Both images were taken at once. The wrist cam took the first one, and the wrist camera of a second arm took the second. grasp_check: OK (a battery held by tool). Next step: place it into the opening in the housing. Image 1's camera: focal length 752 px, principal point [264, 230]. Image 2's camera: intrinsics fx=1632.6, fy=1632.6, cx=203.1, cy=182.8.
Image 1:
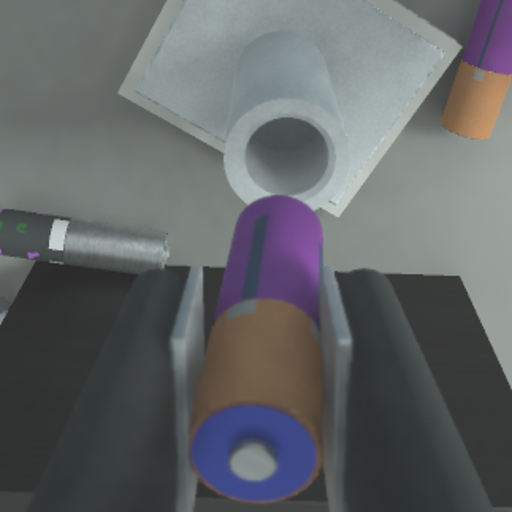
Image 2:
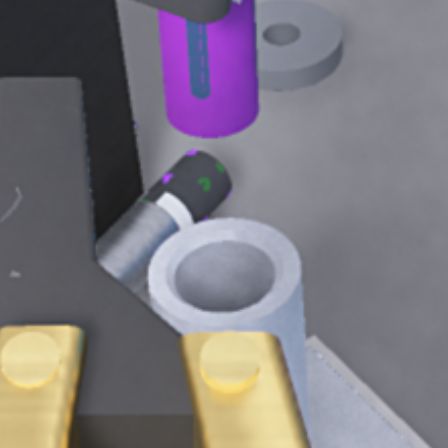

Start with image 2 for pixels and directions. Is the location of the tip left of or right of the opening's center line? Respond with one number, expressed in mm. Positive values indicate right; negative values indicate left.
0.8
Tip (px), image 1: [278, 234]
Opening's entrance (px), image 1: [286, 160]
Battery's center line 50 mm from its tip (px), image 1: [253, 455]
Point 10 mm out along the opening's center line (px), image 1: [288, 179]
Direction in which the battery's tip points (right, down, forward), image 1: [0.07, -0.45, 0.89]
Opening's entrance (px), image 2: [224, 270]
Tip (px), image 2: [212, 112]
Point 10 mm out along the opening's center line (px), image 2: [219, 226]
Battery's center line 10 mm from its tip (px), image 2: [209, 57]
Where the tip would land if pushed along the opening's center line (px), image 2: [228, 261]
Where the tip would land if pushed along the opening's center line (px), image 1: [275, 161]
